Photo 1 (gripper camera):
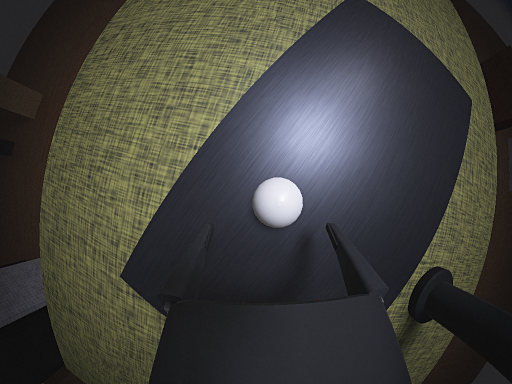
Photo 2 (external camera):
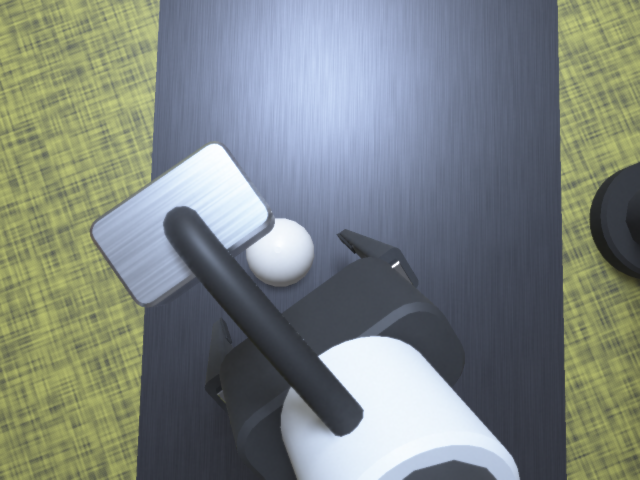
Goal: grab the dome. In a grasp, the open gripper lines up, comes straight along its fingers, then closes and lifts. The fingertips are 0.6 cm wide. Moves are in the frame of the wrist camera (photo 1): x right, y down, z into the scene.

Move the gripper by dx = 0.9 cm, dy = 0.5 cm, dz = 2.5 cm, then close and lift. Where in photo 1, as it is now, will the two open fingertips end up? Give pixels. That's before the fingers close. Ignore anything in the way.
(228, 226) and (325, 225)

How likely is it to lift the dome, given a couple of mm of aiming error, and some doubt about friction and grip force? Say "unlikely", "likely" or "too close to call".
unlikely

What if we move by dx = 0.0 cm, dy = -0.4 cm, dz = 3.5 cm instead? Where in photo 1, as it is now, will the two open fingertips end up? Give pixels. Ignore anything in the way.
(220, 216) and (314, 215)

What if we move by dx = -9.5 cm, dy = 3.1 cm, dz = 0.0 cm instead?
(126, 250) and (218, 259)
